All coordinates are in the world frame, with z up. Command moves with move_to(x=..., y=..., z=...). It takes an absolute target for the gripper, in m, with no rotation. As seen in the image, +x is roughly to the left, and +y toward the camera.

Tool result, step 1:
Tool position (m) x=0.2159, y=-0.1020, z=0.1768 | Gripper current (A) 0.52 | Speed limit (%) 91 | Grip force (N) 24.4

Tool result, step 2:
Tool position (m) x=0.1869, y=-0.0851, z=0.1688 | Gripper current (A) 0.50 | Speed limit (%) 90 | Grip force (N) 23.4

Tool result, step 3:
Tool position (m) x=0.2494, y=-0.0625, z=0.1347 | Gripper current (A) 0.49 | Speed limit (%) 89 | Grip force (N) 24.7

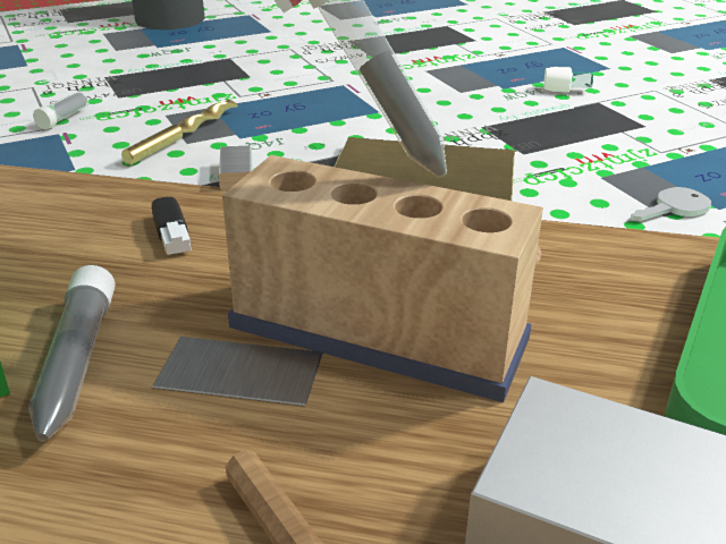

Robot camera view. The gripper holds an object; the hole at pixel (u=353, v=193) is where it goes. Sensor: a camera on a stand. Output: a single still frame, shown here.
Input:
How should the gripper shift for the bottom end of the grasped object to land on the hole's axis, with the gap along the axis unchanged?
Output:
move_to(x=0.2830, y=-0.0507, z=0.1347)
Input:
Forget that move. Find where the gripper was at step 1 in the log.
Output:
x=0.2159, y=-0.1020, z=0.1768
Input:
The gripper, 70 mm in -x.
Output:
move_to(x=0.1794, y=-0.0625, z=0.1347)
